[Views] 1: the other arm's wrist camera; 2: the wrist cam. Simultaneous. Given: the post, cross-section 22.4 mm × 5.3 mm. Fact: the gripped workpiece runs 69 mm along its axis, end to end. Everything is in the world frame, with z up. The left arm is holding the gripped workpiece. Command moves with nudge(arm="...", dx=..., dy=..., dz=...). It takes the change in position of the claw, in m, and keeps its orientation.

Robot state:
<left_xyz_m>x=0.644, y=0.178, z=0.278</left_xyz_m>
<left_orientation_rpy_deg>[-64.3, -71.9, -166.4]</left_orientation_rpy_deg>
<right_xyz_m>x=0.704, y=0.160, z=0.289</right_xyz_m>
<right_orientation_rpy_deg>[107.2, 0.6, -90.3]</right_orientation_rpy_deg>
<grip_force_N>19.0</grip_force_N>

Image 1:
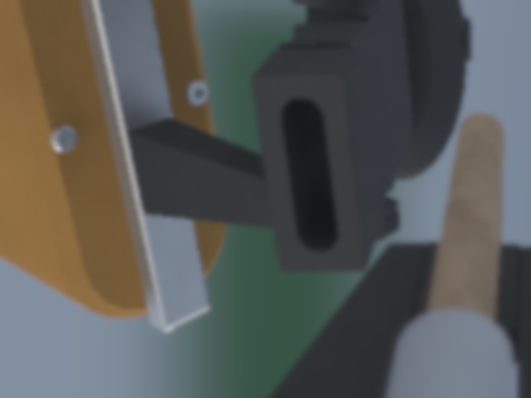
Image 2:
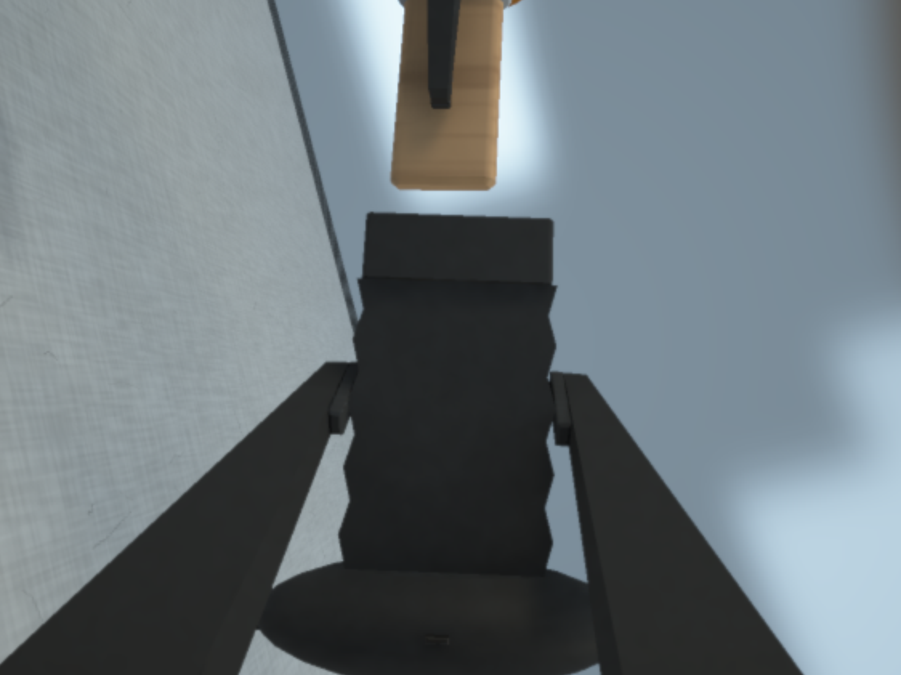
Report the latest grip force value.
19.0 N

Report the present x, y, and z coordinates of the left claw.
x=0.644, y=0.178, z=0.278

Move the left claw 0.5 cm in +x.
nudge(arm="left", dx=0.005, dy=0.000, dz=0.000)
